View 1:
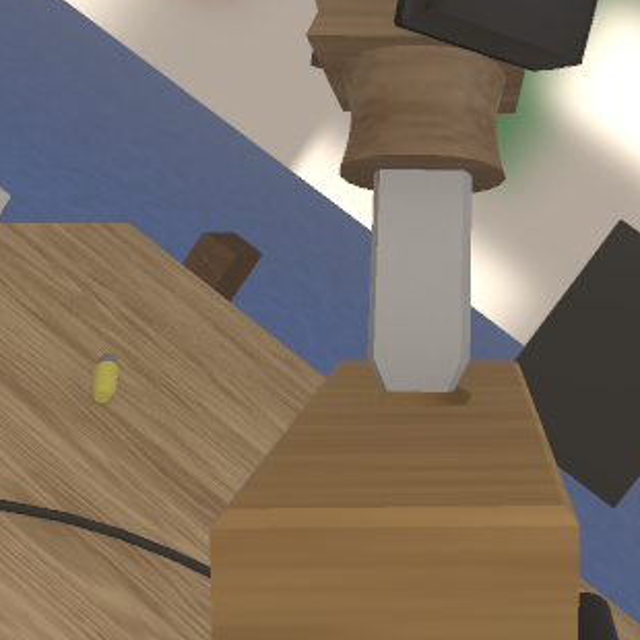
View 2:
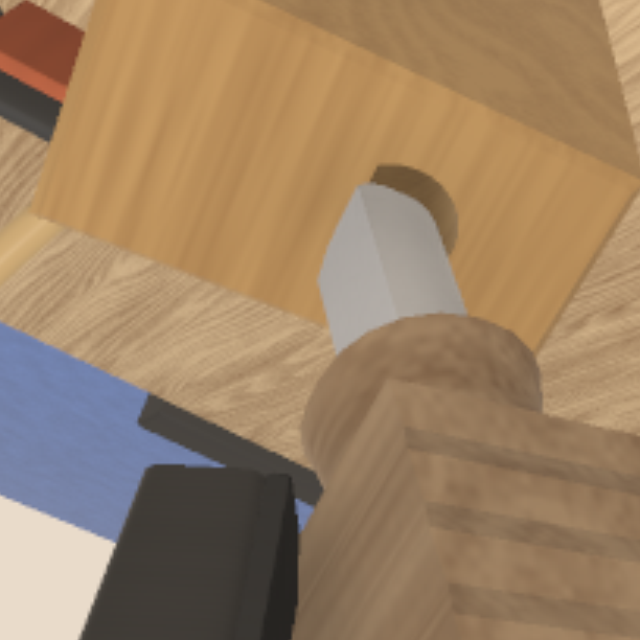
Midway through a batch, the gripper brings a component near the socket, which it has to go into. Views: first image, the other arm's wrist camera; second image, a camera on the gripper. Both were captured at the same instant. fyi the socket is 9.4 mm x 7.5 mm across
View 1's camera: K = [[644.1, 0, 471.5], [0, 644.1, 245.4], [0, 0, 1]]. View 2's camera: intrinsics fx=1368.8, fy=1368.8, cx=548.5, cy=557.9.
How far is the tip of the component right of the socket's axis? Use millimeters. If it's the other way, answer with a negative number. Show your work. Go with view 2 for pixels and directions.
Tip at [366, 222], socket at [391, 225]
Gap along the axis ≈ 1.1 mm
Pushed straight in, it lands at [366, 214]
Its miss has a component of 25.8 px left
Scale that way ≈ 14.35 px/mm
Offset = 25.8 / 14.35 = 1.8 mm
Answer: -1.8
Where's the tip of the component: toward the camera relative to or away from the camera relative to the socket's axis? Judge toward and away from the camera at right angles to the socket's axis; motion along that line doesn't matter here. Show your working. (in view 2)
View 2: tip at [366, 222], socket at [391, 225]
View 1: tip at [418, 390], socket at [420, 396]
Let g be the gap along the axis, d the offset away from view 2's camera, and s the offset to the right in view 2
s ≈ -1.8 mm
In view 2 it looks -0.1 mm out along the axis: 0.5 g + 0.87 d + 0.02 s = -0.1
In view 1 it looks 0.5 mm out along the axis: 0.96 g + 0.09 d + 0.27 s = 0.5
Solving: g = 1.1 mm, d = -0.7 mm
Answer: toward
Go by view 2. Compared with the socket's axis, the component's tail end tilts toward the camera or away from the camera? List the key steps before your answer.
Tip at [366, 222]
30 mm back along its center line: [460, 541]
If it were straight, that would be at [353, 508]
The difference has a component of 38.1 px away from the camera
At about 13.53 px/mm, that's 38.1 / 13.53 = 2.8 mm
Its tail end leans asin(2.8 / 30) = 5° that way, so its tip points toward the camera
Answer: away
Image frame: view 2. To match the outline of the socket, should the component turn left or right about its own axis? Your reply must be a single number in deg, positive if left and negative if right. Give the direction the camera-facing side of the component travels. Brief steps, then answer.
Across its tip, its midline runs from [333, 213] to [397, 231]
Matched to the socket, that would run from [333, 213] to [397, 231]
So it's rolled about 0°
Answer: 0
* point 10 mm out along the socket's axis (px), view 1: [419, 288]
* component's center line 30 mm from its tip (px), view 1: [425, 71]
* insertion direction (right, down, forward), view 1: [0.00, 1.00, 0.06]
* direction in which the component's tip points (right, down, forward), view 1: [-0.01, 0.99, -0.16]
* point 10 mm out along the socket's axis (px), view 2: [390, 304]
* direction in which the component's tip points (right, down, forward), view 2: [-0.26, -0.75, 0.61]
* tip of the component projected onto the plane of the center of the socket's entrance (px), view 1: [418, 402]
